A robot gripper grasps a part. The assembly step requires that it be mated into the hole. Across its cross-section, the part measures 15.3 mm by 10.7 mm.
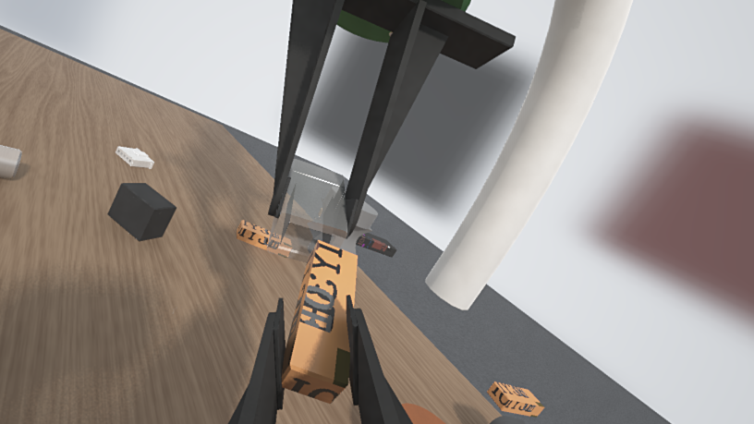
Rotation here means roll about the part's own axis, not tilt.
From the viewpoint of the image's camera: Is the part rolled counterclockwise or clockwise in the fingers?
Clockwise
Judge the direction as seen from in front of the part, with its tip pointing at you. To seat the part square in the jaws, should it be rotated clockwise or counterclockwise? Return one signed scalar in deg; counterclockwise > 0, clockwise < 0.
-22
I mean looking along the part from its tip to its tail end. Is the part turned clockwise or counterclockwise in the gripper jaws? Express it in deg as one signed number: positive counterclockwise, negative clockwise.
22
